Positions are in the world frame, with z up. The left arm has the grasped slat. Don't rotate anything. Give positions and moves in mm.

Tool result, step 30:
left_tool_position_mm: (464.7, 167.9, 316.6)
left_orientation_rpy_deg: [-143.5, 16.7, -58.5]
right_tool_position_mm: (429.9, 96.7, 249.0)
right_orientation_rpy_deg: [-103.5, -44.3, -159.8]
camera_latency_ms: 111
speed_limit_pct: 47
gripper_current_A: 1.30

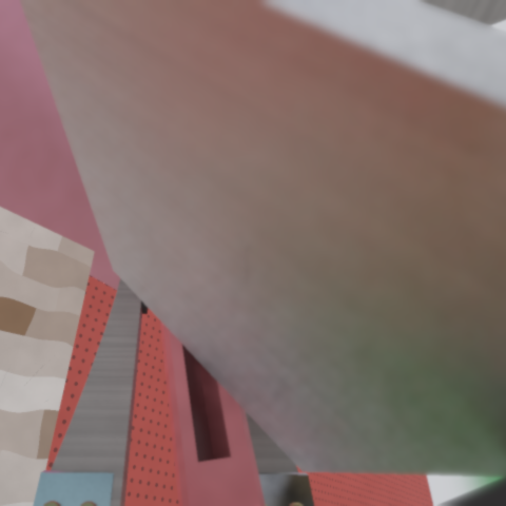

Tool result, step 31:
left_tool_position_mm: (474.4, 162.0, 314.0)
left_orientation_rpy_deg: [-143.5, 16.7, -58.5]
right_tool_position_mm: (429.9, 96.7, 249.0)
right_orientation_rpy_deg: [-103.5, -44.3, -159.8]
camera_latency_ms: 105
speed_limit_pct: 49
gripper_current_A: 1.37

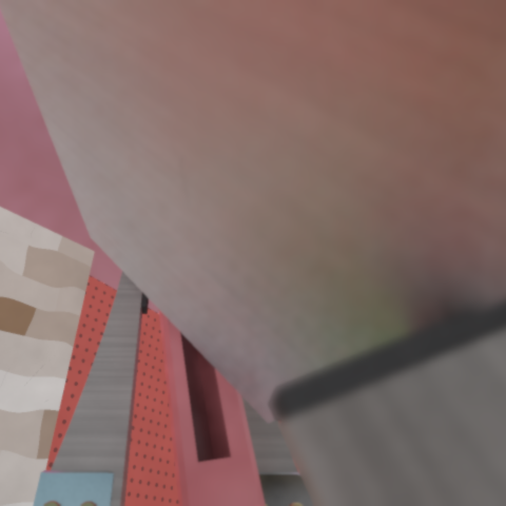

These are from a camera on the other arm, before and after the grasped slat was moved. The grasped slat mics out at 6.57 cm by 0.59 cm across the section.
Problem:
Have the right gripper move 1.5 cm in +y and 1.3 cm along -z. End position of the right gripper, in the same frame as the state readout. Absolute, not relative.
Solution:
(429.9, 111.7, 236.0)
